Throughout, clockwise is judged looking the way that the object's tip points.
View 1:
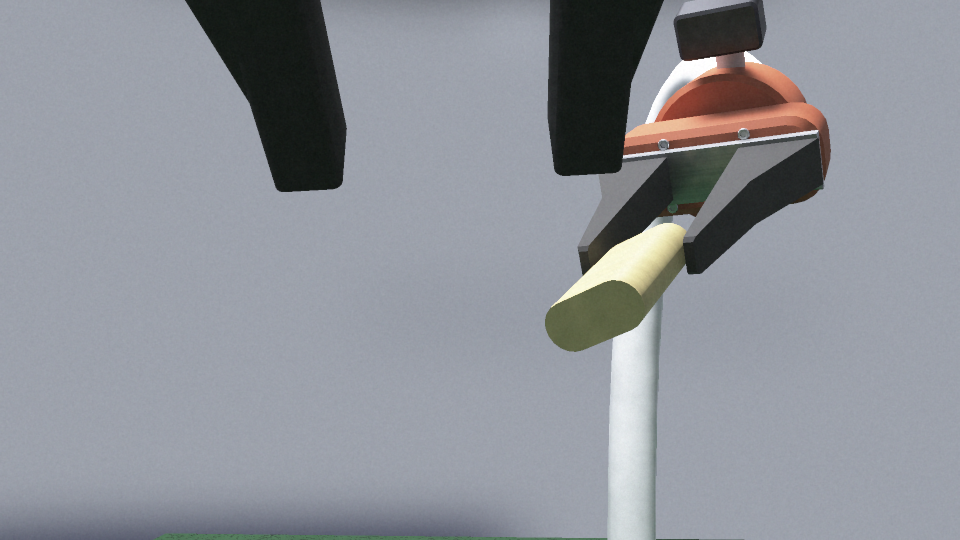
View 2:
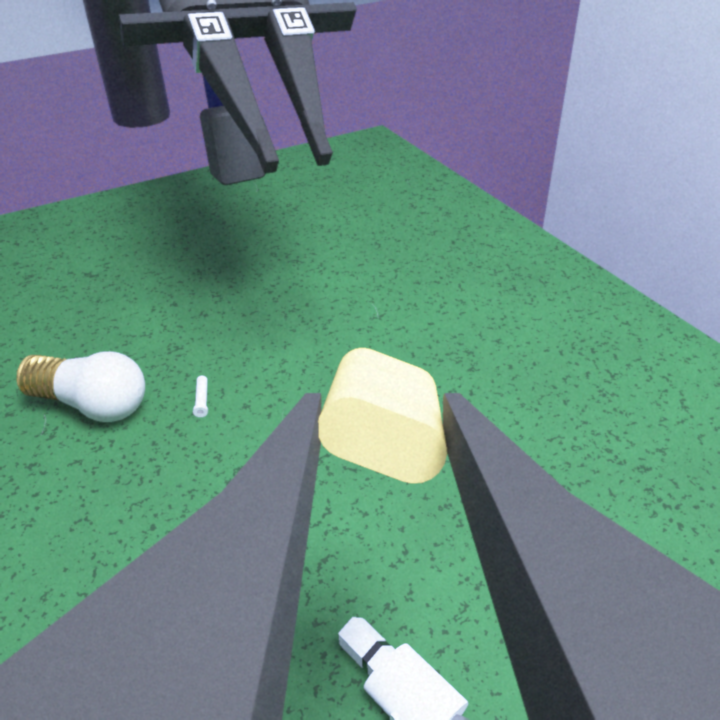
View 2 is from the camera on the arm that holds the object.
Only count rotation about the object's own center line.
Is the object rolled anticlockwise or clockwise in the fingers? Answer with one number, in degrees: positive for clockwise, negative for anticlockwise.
21
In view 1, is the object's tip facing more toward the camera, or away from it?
toward
